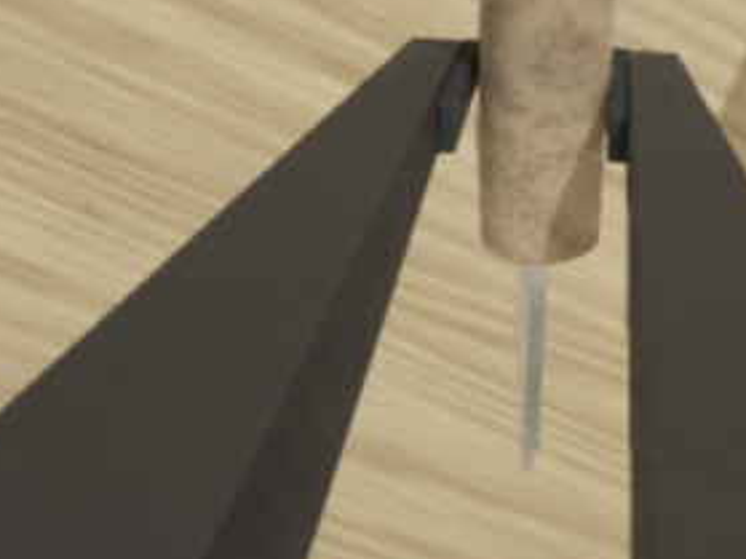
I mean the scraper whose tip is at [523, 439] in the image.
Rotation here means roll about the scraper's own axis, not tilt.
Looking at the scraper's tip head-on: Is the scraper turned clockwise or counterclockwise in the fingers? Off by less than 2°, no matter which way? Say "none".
clockwise
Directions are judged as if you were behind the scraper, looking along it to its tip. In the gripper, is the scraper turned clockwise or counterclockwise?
counterclockwise
